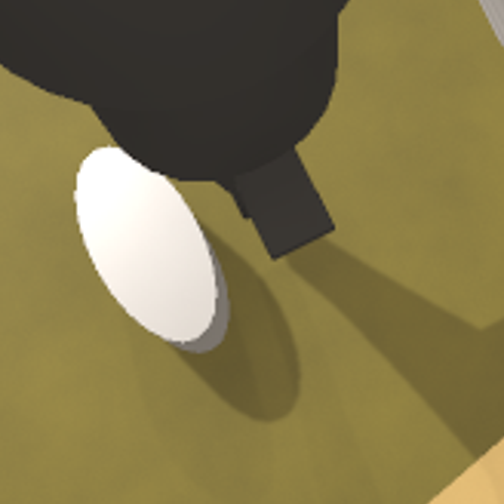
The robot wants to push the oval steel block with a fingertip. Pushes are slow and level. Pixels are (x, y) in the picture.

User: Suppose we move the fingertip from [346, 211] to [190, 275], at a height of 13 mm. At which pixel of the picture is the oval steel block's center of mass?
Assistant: [156, 255]

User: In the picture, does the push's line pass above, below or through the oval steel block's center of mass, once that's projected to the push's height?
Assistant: Below it

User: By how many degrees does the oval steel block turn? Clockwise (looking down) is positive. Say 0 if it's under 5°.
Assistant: 7
